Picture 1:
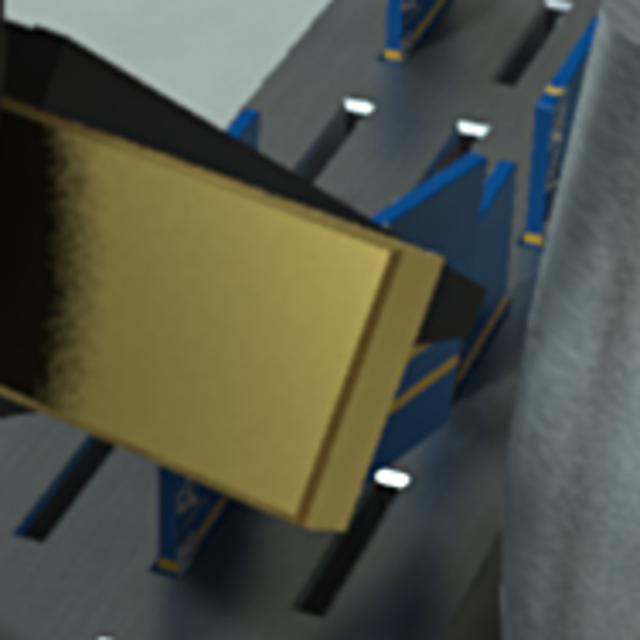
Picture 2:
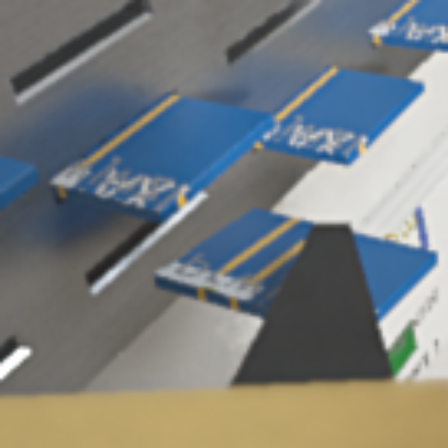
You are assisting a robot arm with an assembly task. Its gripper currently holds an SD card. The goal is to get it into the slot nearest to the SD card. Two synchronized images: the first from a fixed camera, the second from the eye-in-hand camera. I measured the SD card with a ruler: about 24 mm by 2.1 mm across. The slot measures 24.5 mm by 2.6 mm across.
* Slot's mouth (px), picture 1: (351, 541)
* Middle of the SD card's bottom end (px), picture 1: (377, 466)
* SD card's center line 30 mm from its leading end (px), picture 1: (413, 213)
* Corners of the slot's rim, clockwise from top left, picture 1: (379, 474), (401, 479), (321, 613), (297, 607)
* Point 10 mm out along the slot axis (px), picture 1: (354, 465)
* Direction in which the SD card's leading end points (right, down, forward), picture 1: [-0.05, 0.82, 0.57]
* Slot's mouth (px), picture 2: (149, 232)
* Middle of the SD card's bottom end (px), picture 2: (206, 244)
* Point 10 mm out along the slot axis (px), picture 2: (199, 246)
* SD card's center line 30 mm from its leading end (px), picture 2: (387, 292)
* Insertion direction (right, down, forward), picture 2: [-0.83, -0.14, 0.54]
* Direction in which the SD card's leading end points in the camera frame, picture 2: [-0.87, -0.15, 0.46]
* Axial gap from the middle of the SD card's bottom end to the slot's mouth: 8.7 mm
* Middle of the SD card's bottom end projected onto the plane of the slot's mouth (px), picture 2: (163, 232)
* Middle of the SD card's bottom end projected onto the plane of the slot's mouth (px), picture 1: (374, 532)

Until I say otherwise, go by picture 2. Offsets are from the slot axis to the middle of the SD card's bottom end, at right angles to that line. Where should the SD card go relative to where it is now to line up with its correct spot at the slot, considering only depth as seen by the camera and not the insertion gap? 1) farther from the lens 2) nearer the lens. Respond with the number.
2

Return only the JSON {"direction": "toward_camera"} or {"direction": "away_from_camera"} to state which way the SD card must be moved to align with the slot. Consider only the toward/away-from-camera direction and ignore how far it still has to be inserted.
{"direction": "toward_camera"}

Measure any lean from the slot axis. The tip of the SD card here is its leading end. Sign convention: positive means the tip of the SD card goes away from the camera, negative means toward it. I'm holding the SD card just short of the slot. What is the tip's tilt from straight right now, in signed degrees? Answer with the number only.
-5

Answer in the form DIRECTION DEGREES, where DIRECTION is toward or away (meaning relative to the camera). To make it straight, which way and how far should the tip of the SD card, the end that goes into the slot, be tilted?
away 5

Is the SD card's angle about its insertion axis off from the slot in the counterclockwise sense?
No.

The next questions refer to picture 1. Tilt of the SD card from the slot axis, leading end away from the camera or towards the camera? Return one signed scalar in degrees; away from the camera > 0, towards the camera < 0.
-3
